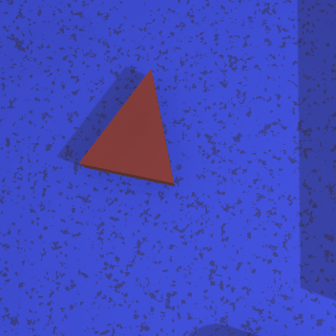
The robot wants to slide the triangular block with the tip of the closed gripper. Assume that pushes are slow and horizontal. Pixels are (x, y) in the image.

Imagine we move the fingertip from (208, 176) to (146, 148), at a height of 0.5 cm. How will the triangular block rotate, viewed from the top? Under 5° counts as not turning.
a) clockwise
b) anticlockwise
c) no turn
a
